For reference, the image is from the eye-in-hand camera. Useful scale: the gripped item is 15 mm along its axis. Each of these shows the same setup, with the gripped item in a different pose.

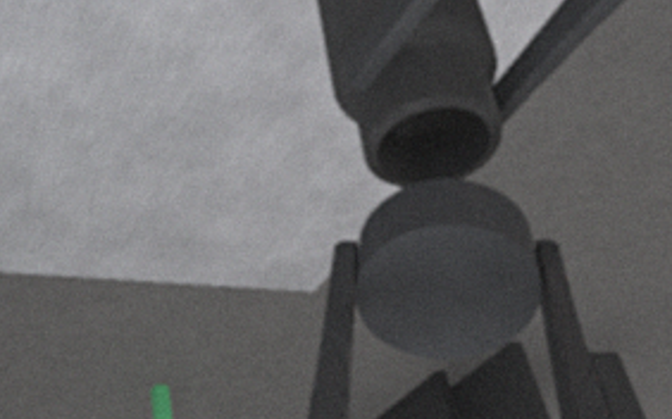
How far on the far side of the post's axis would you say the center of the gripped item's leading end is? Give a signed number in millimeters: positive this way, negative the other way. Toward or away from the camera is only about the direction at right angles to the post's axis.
+0.4

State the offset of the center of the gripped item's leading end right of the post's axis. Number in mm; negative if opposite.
-3.1

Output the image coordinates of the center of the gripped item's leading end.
[445, 248]

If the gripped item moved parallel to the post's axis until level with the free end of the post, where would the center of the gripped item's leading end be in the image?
[421, 151]

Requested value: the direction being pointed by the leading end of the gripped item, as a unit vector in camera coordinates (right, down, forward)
[-0.04, -0.61, 0.79]

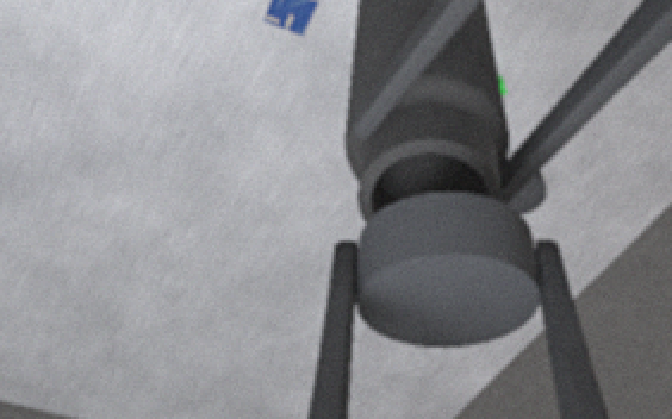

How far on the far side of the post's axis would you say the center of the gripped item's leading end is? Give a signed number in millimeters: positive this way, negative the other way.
-0.6

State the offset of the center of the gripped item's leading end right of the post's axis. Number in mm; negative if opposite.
+3.0

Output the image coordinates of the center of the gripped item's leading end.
[445, 245]

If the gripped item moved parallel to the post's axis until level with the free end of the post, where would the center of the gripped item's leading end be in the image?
[442, 198]

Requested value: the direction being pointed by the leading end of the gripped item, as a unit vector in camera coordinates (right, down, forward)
[-0.03, -0.79, 0.61]

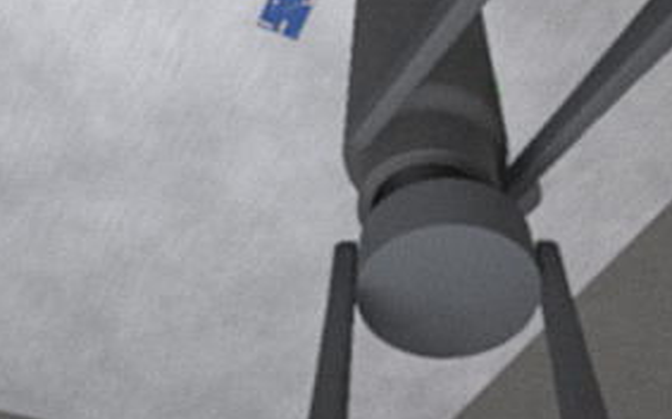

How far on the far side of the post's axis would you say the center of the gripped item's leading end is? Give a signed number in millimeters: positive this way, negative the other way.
-0.4

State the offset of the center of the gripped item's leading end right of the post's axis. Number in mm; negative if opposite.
+2.9

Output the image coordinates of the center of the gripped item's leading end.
[445, 248]

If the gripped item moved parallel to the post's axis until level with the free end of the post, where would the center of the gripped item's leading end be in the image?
[442, 208]

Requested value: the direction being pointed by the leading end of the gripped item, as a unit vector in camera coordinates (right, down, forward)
[-0.04, -0.61, 0.79]

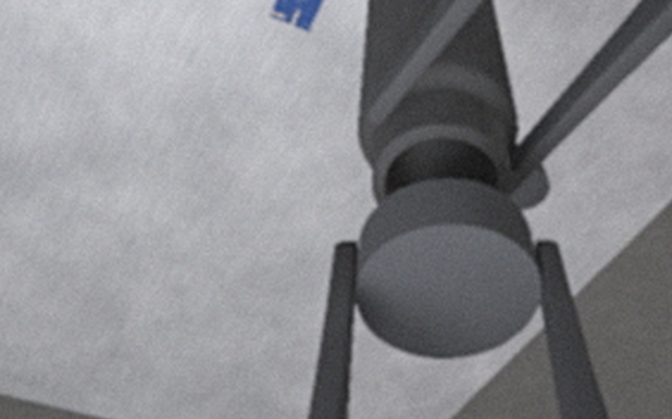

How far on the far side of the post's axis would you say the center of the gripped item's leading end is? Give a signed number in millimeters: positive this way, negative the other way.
0.0

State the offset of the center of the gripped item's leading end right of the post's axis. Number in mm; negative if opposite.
0.0

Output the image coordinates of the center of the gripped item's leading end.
[445, 248]

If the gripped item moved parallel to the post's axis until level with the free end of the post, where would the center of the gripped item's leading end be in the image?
[441, 185]

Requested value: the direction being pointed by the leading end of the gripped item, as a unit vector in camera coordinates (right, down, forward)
[-0.04, -0.61, 0.79]

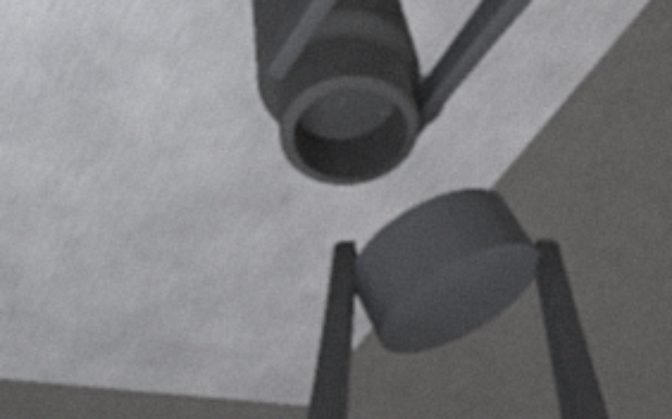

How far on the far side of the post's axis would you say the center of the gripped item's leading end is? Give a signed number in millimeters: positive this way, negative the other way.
+6.4

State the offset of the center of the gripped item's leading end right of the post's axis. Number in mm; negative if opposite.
+11.7

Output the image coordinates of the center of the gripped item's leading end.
[429, 245]

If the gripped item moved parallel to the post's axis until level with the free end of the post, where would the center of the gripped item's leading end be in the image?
[404, 145]

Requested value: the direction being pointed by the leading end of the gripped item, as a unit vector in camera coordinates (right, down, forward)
[-0.45, -0.75, 0.48]

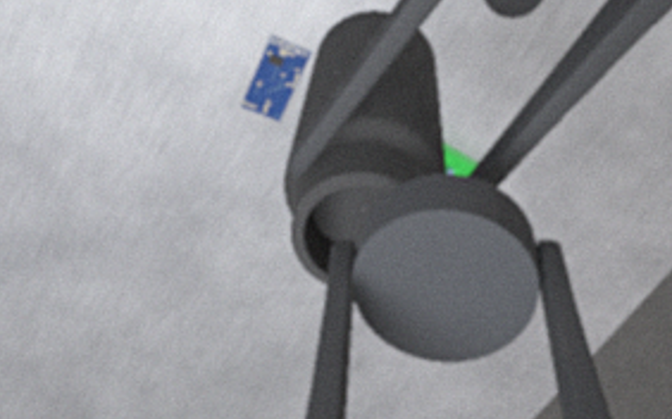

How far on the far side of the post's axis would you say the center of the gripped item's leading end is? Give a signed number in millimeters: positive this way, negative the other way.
-4.9

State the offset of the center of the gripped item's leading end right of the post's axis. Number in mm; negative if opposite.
+18.9

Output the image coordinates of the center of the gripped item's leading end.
[448, 249]

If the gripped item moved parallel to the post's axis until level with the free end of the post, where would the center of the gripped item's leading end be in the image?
[446, 219]

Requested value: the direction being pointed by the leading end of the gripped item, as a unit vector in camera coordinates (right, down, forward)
[0.07, -0.50, 0.86]

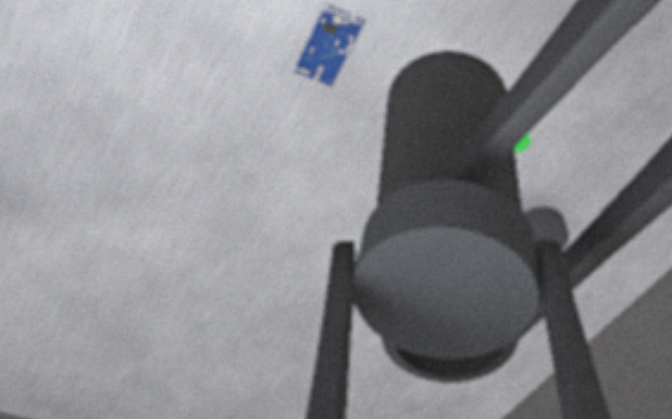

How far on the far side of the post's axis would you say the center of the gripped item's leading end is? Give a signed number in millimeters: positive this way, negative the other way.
-30.7

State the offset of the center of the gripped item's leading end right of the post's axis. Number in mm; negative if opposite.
-0.1

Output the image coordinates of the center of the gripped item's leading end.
[448, 247]

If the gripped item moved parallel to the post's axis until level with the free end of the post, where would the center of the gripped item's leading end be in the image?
[448, 242]

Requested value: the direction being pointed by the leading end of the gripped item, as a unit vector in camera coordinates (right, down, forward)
[0.06, -0.63, 0.77]

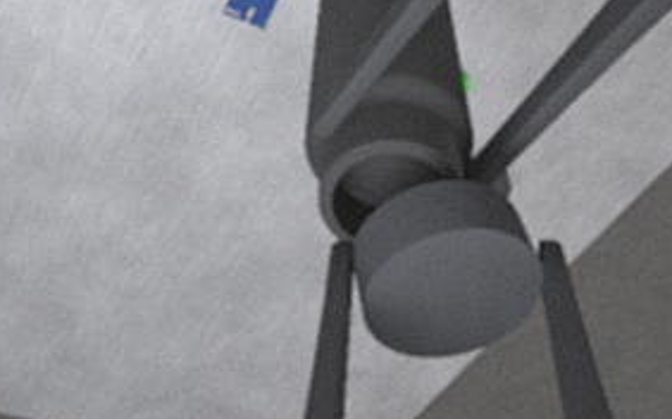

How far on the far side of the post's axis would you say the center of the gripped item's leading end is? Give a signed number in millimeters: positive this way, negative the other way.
+2.6

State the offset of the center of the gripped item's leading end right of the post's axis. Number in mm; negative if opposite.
+9.3

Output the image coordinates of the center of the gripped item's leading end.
[438, 247]

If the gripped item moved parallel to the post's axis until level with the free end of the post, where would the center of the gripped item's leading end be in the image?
[434, 209]

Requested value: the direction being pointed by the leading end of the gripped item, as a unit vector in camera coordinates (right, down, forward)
[-0.21, -0.64, 0.74]
